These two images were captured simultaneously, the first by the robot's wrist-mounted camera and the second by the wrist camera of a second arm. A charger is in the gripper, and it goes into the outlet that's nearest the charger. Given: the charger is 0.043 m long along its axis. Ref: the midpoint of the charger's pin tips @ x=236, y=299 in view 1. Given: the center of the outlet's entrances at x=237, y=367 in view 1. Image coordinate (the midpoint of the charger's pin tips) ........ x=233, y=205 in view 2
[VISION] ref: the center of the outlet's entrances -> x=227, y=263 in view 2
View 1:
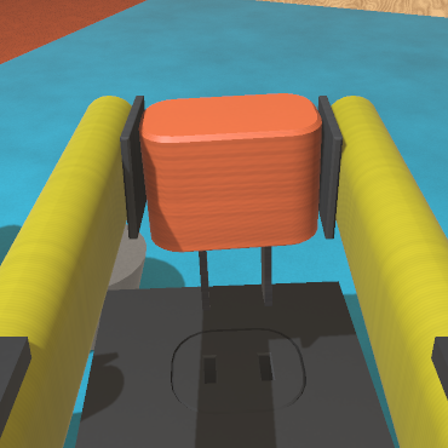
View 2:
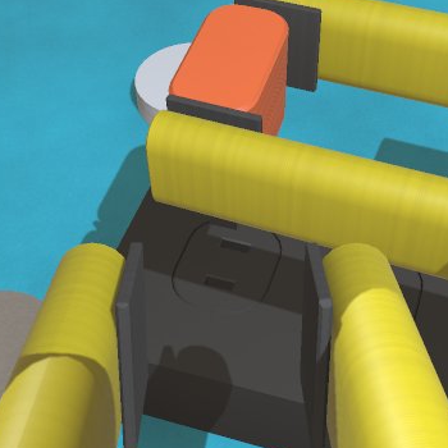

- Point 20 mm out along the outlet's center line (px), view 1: x=238, y=298
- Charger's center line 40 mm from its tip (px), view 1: x=230, y=127
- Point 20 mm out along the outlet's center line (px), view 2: x=224, y=207
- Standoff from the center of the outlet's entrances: 22 mm
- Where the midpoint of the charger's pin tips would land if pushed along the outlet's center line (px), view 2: x=235, y=267
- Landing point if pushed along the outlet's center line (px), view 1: x=236, y=375
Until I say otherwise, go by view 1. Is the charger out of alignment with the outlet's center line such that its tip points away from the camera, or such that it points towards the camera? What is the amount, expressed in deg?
Away, 1.3 degrees
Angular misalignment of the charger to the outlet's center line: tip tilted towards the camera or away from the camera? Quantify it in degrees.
Away, 1.3 degrees
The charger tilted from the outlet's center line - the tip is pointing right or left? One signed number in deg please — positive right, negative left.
1.8
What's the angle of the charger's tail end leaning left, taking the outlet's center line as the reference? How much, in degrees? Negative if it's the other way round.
1.8
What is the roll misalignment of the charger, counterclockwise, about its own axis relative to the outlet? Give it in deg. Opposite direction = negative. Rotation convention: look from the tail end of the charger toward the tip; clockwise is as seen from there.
0.3
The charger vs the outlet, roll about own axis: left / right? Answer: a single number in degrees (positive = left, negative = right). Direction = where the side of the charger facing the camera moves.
-0.3
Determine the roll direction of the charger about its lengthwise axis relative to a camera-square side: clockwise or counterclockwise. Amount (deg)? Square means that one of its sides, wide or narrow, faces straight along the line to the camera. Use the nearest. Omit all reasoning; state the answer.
Counterclockwise, 2.6 degrees
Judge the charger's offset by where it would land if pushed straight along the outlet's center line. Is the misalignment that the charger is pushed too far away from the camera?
No
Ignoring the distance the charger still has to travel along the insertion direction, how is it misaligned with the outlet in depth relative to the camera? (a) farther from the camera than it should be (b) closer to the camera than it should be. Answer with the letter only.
b
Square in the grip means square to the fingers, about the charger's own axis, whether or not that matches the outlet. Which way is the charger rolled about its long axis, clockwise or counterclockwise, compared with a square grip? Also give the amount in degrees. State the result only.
Counterclockwise, 3.6 degrees
